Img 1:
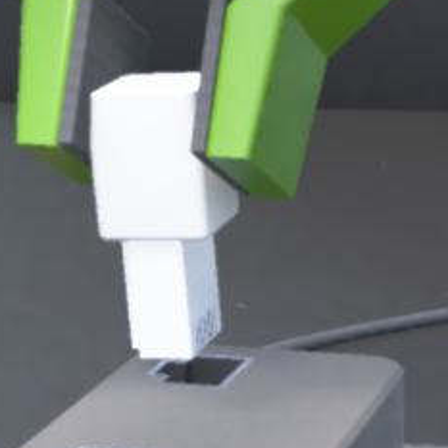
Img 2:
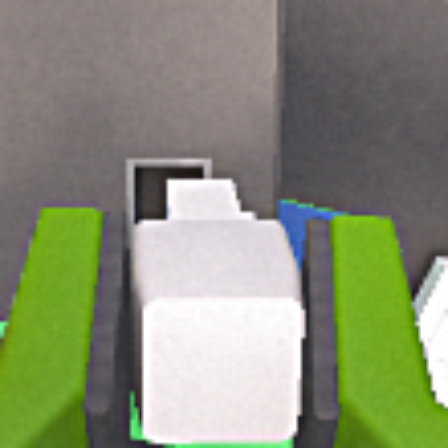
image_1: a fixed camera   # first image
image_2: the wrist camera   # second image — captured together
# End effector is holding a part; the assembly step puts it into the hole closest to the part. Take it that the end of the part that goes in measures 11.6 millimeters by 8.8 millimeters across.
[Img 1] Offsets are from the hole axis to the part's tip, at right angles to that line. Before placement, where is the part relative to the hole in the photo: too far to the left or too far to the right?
It's too far to the left.

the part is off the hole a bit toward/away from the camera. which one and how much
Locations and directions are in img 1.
away, 1.0 mm

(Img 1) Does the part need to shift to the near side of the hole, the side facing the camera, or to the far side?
near

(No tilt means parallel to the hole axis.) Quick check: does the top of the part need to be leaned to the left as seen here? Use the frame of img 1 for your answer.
No.

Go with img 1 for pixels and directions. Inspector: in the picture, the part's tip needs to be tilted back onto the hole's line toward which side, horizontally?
Left

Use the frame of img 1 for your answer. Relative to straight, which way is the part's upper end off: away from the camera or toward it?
Its upper end is off toward the camera.

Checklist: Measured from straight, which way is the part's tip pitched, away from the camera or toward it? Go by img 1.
The tip is pitched 2° away from the camera.
